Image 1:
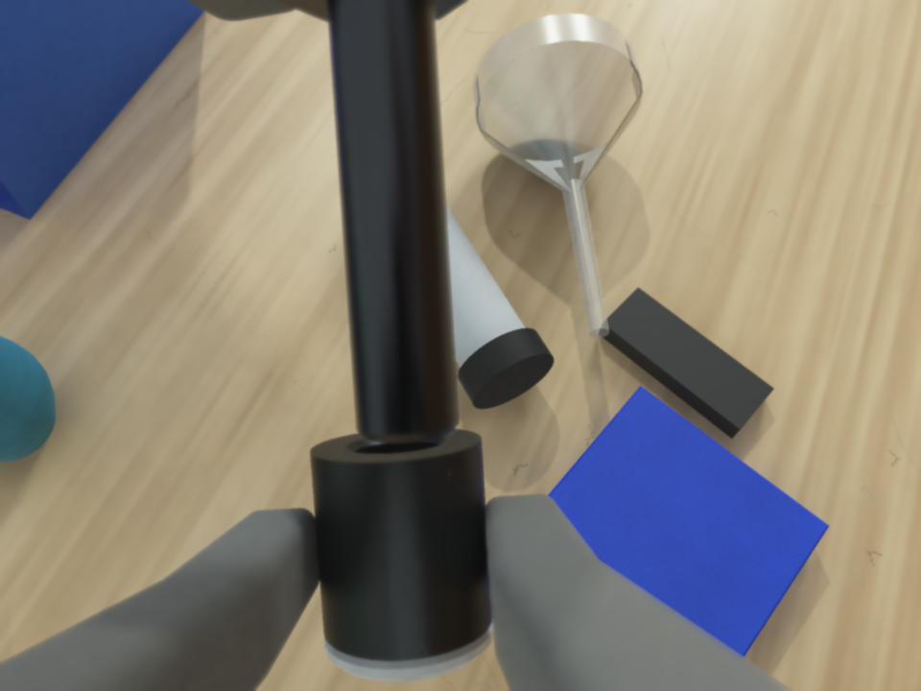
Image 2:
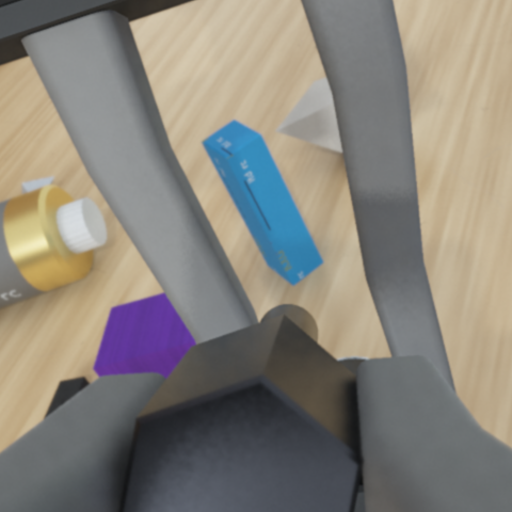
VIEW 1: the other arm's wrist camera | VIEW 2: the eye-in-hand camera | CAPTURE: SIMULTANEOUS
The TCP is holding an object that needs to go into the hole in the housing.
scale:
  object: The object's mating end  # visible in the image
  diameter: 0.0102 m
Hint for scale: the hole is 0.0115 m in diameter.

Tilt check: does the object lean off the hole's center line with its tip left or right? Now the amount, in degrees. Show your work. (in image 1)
Tip at [408, 434]
30 mm back along its center line: [388, 126]
If it were straight, that would be at [387, 126]
The difference has a component of 1.0 px right
At about 10.39 px/mm, that's 1.0 / 10.39 = 0.1 mm
Its rear end leans asin(0.1 / 30) = 0° that way
Final answer: 0°

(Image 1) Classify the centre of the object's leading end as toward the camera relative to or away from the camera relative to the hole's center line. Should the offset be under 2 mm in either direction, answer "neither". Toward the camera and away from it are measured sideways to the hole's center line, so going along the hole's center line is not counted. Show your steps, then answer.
Image 1: tip at [408, 434], hole at [396, 443]
Image 2: tip at [288, 333], hole at [356, 455]
Let g be the gap along the axis, d the offset away from image 1's camera, and s the offset to the right in image 1
s ≈ 1.4 mm
In image 1 it looks 0.8 mm out along the axis: 0.98 g + 0.19 d = 0.8
In image 2 it looks -20.0 mm out along the axis: 0.33 g + 0.88 d + 0.33 s = -20.0
Solving: g = 5.7 mm, d = -25.4 mm
Final answer: Toward
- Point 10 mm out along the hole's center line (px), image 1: [391, 367]
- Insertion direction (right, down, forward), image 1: [0.06, 1.00, 0.07]
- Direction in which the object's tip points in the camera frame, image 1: [0.06, 1.00, 0.07]
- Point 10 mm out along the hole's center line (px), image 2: [358, 476]
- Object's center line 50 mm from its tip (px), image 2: [260, 427]
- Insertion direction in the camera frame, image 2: [-0.01, -0.03, 1.00]
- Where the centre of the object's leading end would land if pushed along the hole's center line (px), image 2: [290, 326]
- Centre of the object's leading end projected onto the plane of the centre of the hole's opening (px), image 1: [412, 489]

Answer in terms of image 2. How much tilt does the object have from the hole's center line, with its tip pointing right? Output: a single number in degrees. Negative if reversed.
0
